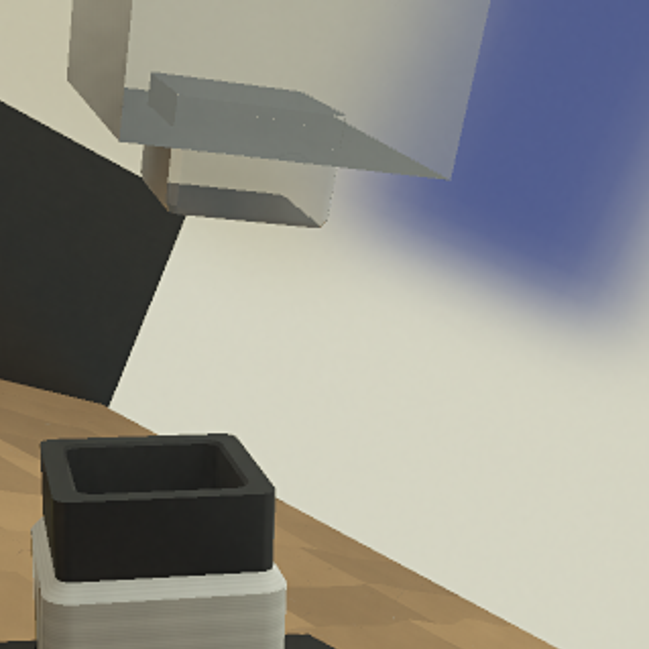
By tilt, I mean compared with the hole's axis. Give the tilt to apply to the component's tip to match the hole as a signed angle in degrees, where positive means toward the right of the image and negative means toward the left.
+7°

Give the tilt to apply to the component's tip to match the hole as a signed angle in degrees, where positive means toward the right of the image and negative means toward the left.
+7°

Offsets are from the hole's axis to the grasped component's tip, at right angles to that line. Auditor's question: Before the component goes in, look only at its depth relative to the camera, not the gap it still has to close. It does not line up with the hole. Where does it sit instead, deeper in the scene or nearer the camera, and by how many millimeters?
Deeper in the scene, 3.5 mm

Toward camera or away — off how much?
3.5 mm away from the camera.

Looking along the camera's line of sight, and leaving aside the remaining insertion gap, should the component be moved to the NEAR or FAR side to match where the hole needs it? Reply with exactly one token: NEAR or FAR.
NEAR

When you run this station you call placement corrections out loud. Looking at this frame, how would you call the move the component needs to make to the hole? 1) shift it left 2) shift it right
1

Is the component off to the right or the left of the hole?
It's off to the right.

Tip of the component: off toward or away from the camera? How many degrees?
Away, 6°
